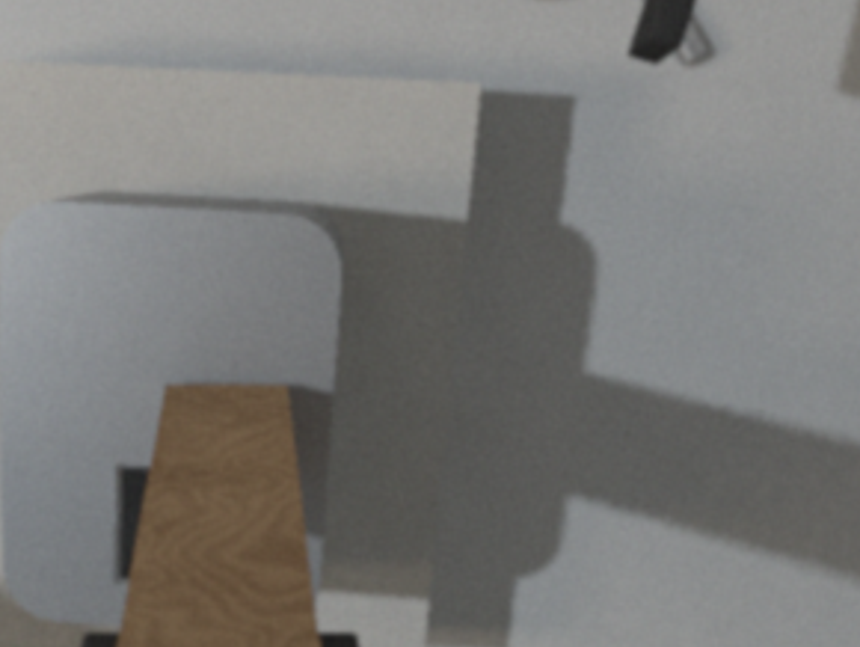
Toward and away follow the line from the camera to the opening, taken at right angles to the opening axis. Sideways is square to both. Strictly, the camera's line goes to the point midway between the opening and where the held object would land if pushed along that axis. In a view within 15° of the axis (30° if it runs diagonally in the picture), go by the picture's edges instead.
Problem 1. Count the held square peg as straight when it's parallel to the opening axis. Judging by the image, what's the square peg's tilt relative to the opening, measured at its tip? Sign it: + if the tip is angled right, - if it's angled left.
-7°
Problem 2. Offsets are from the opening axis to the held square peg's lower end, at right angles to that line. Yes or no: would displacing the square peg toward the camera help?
No
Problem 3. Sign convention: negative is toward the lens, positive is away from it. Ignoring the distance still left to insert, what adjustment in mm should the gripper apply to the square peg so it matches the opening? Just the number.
21.5
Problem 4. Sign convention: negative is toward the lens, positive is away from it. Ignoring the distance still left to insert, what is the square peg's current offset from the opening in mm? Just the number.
-21.5
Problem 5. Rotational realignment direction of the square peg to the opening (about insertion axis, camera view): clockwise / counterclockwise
clockwise
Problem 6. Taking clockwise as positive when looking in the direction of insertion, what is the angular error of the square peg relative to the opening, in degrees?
-2°
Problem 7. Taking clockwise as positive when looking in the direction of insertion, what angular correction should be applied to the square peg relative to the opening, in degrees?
2°
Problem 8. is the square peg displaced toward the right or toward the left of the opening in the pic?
toward the right
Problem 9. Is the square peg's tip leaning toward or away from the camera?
It's leaning toward the camera.
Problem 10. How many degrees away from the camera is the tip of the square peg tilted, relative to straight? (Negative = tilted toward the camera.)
-3°
